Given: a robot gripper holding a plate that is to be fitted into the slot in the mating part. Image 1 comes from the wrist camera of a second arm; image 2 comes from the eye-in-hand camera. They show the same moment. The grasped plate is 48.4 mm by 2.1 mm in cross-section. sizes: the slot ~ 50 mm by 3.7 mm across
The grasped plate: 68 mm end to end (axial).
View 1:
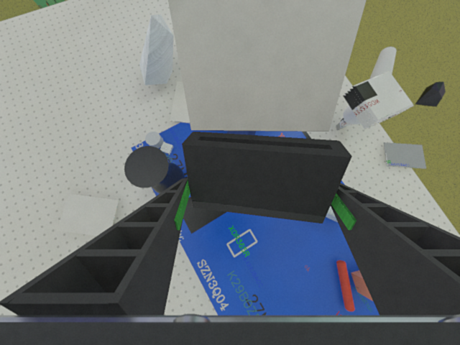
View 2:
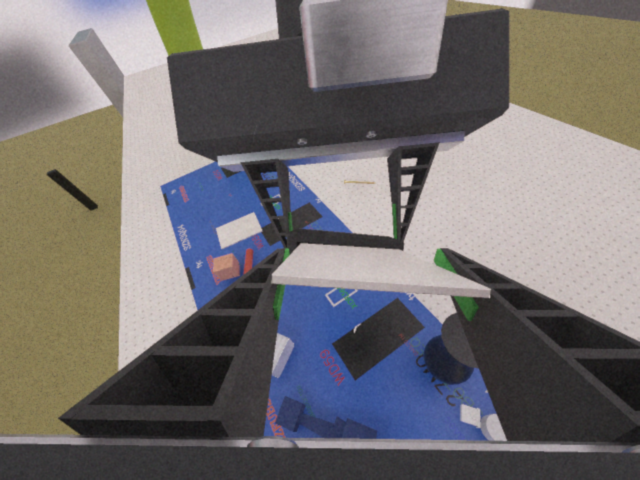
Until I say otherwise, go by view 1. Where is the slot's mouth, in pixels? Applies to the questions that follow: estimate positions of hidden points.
(261, 142)
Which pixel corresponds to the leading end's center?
(256, 129)
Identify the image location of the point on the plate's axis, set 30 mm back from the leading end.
(260, 22)
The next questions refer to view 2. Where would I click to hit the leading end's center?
(349, 248)
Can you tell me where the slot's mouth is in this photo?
(344, 249)
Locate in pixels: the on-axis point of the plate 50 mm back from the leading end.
(366, 269)
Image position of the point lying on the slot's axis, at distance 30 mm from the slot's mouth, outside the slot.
(346, 260)
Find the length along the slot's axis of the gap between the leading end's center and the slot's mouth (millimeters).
5.4 mm
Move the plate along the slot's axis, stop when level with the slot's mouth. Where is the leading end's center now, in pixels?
(349, 247)
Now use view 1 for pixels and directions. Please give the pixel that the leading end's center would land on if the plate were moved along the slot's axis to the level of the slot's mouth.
(255, 143)
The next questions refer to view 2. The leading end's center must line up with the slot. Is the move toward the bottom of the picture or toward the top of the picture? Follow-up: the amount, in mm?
down, 1.3 mm
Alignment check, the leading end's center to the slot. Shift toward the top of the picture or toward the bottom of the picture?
down
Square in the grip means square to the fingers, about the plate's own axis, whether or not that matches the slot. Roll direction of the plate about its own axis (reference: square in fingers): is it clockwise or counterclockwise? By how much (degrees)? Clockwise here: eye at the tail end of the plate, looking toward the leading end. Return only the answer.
clockwise, 4°
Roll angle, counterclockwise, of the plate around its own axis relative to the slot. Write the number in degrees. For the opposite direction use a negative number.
1
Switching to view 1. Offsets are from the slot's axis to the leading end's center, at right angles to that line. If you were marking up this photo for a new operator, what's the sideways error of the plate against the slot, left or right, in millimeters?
Left, 2.4 mm
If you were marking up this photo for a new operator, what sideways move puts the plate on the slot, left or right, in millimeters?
Right, 2.4 mm
